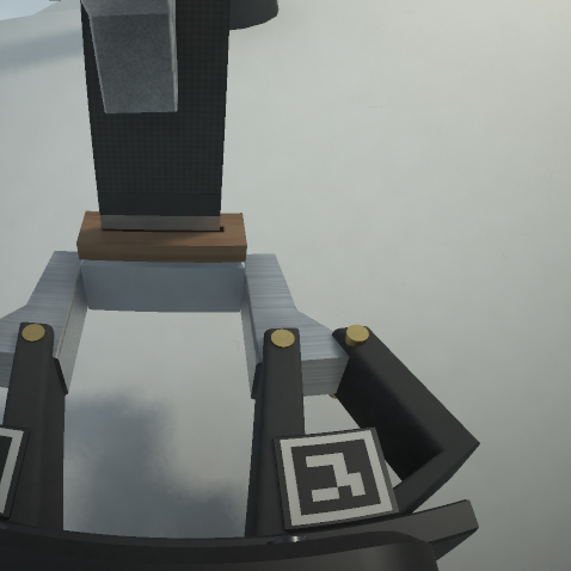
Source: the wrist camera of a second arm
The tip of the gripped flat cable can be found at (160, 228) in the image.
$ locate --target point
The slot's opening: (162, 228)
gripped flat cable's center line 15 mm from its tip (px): (158, 172)
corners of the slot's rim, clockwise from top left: (102, 224), (223, 225), (223, 231), (100, 230)
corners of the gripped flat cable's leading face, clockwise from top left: (102, 225), (218, 227), (218, 230), (102, 228)
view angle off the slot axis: 51°
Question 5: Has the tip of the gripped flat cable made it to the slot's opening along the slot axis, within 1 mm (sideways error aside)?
yes
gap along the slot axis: 0.1 mm
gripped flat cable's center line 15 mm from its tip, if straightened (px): (158, 172)
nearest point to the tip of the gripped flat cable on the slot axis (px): (162, 227)
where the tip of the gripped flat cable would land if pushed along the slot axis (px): (160, 229)
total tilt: 0°
